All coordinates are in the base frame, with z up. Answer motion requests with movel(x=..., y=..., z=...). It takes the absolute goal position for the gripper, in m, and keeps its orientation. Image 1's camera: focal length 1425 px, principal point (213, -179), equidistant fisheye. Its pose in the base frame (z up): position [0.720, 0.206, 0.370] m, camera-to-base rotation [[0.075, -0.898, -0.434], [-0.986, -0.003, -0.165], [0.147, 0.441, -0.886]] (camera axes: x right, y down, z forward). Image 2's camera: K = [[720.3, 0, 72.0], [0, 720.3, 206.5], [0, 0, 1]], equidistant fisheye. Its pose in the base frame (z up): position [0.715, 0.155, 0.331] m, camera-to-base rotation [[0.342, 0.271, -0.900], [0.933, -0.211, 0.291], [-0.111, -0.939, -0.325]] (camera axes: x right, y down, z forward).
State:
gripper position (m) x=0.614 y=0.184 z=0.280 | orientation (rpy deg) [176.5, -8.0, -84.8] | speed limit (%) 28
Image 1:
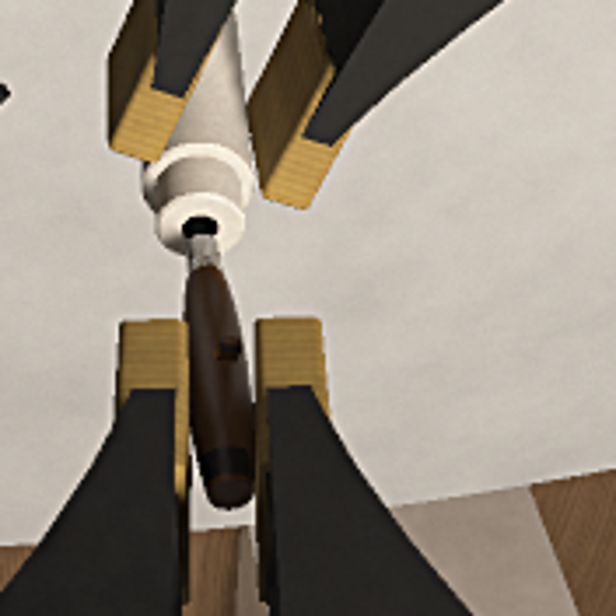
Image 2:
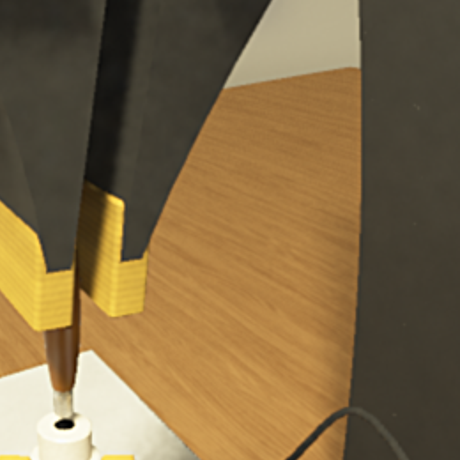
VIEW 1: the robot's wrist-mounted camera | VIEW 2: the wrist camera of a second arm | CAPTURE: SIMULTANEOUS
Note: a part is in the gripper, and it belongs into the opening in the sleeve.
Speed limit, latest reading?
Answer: 28%
